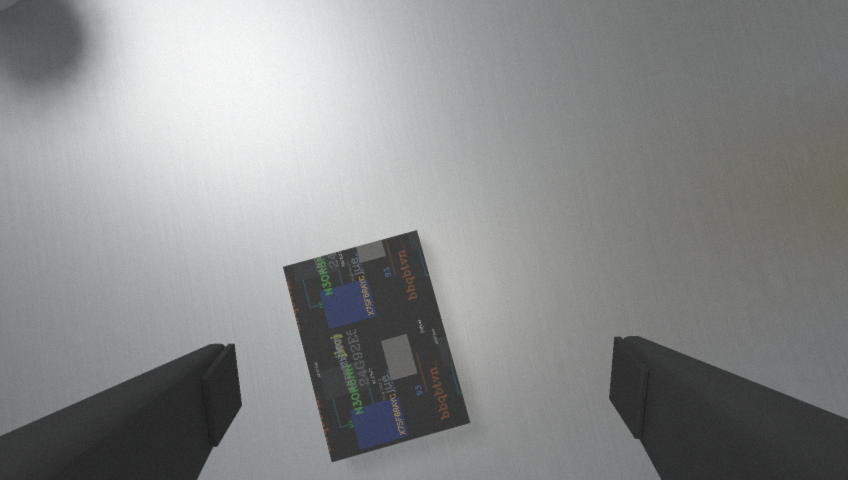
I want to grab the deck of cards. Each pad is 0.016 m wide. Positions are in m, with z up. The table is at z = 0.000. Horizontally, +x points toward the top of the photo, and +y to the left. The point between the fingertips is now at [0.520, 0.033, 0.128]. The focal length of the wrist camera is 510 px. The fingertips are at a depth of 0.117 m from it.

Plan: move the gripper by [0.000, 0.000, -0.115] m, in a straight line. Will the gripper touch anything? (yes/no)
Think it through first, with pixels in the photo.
Path of the gripper's tip: [425, 371] to [424, 330]
Height above the table: 0.128 m to 0.012 m
After 0.108 m, a finger hits the deck of cards at [327, 349].
Answer: yes

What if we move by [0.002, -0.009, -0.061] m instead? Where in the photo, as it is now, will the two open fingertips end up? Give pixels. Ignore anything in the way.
[329, 339] and [574, 335]

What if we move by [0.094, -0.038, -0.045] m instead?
[410, 65] and [664, 61]
